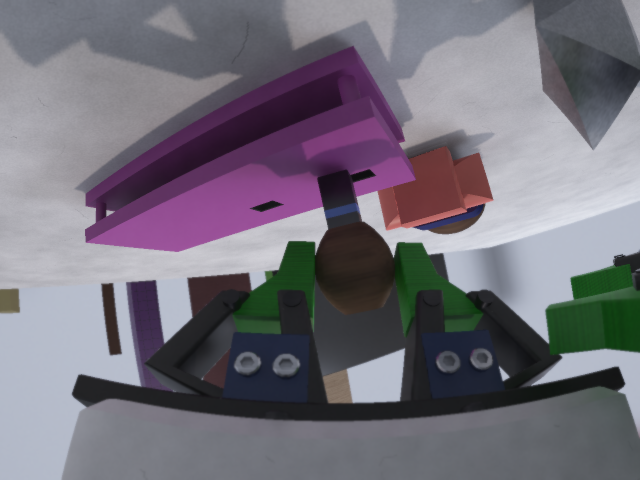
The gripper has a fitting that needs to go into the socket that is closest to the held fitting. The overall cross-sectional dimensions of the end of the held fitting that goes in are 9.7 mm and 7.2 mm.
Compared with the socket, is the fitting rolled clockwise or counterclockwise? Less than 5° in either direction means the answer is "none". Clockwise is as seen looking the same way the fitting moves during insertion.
clockwise

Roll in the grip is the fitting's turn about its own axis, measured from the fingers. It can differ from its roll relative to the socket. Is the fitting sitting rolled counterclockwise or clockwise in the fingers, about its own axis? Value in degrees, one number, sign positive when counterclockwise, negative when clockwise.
14.2

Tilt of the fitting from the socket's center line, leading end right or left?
left

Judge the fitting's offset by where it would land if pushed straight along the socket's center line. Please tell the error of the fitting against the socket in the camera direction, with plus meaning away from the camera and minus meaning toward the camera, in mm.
-7.3 mm

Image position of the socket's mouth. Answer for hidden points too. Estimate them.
(358, 177)

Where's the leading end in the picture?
(334, 176)

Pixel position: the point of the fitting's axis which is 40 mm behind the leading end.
(362, 302)

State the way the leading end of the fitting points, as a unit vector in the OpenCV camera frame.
[-0.21, -0.97, 0.13]

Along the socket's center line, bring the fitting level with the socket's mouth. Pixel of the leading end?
(333, 174)
